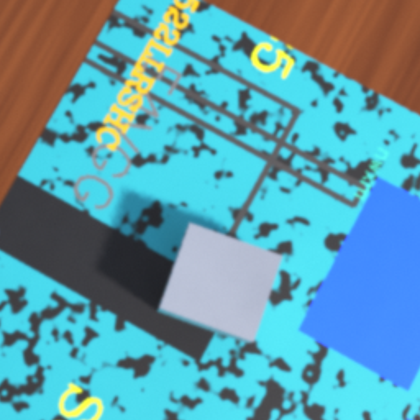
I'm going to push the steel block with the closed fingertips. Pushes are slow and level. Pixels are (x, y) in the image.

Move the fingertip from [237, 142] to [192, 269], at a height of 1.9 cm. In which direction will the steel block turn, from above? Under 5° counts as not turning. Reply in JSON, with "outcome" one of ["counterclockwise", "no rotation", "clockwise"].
{"outcome": "counterclockwise"}
